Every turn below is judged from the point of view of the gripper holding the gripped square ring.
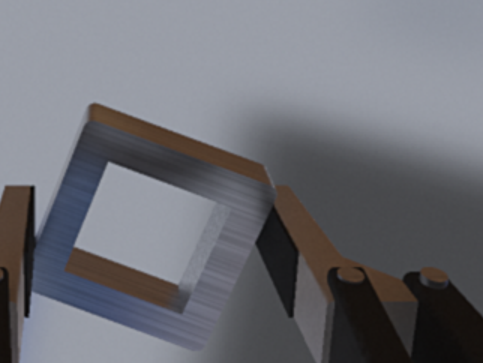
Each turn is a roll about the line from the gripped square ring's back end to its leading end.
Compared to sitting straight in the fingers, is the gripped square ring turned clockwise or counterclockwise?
Clockwise

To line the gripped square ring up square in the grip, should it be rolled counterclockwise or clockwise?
Counterclockwise
